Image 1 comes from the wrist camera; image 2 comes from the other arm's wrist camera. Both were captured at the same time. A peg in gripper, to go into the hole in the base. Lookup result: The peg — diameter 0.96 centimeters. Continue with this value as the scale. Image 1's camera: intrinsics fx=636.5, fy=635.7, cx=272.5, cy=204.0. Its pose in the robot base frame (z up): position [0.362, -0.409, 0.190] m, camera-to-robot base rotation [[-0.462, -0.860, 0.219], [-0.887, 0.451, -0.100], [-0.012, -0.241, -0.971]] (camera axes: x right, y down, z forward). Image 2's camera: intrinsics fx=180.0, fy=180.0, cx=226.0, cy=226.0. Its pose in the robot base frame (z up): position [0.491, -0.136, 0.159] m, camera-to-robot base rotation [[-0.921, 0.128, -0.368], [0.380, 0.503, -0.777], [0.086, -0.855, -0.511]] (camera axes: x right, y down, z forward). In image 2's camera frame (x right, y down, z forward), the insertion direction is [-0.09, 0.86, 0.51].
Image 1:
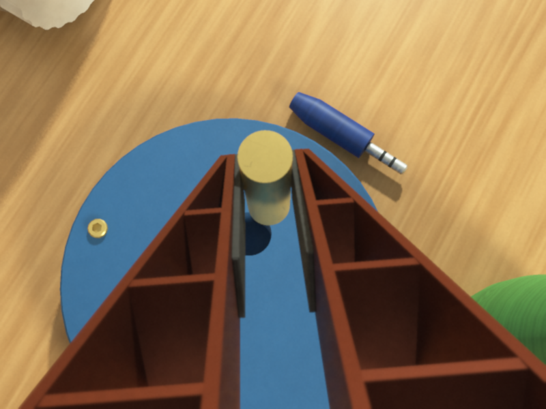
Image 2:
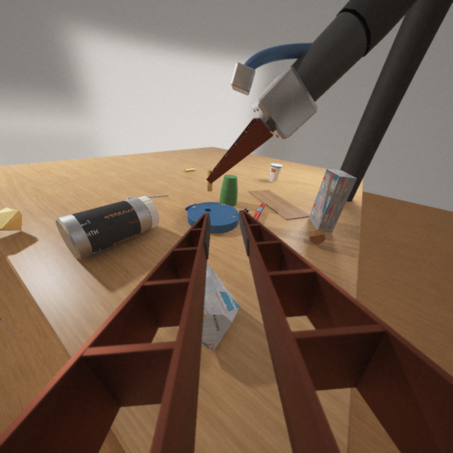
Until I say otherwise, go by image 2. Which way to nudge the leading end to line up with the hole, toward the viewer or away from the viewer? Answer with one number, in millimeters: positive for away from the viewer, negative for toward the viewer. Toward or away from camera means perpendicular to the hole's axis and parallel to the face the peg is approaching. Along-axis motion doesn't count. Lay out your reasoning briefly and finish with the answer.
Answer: Leading end at [209, 190], hole at [208, 210]
Gap along the axis ≈ 34.7 mm
Pushed straight in, it lands at [208, 208]
Its miss has a component of 1.4 px away from the viewer
Scale that way ≈ 0.24 px/mm
Offset = 1.4 / 0.24 = 5.8 mm
So: -5.8
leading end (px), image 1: [268, 204]
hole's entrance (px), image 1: [249, 233]
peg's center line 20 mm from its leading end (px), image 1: [266, 180]
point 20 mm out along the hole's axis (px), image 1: [245, 218]
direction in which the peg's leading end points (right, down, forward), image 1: [0.01, 0.24, 0.97]
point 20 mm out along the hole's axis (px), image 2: [208, 199]
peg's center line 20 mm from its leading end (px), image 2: [209, 179]
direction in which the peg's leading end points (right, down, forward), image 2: [-0.09, 0.86, 0.51]
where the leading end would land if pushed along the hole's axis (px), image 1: [271, 234]
